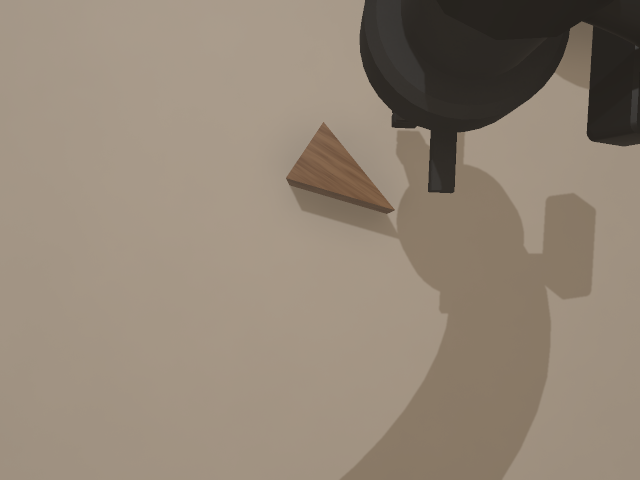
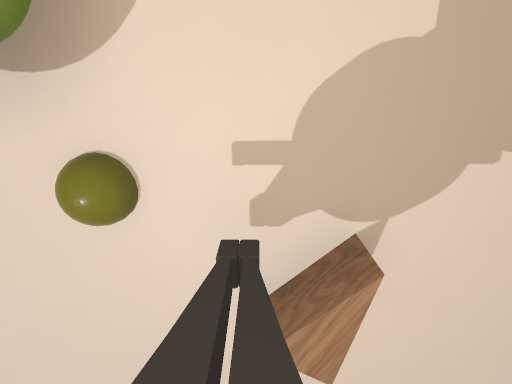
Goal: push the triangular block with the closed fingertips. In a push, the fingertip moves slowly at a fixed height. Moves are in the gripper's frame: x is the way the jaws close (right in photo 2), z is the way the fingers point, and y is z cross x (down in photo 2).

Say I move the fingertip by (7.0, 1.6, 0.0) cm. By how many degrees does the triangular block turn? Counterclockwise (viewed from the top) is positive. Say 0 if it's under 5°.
-25

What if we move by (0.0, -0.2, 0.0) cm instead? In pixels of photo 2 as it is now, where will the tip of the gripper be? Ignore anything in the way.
(240, 249)

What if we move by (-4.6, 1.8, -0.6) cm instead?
(146, 292)
